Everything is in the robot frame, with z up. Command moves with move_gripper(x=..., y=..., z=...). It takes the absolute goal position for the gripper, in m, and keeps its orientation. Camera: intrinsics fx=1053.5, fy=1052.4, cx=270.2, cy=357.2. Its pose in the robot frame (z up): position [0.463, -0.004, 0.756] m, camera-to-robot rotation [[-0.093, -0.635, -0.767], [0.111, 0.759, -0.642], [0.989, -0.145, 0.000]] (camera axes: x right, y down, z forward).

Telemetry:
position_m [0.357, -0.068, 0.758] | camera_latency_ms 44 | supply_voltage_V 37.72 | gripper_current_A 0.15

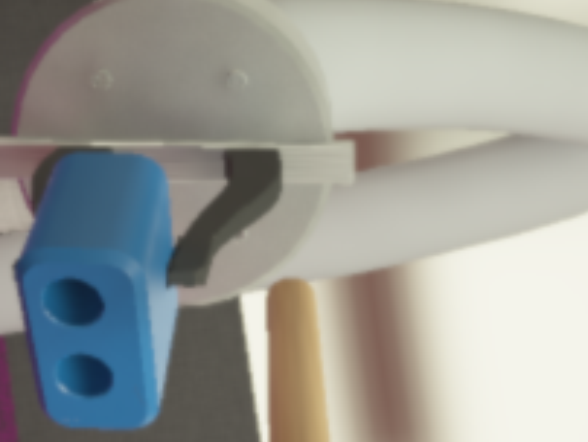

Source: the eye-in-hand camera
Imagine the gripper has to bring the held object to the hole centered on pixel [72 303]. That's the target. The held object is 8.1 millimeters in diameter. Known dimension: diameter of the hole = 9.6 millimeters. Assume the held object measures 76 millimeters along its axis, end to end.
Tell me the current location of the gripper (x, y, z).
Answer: [0.357, -0.068, 0.758]

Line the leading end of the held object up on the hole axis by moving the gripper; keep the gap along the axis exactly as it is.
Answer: move_gripper(x=0.358, y=-0.073, z=0.723)
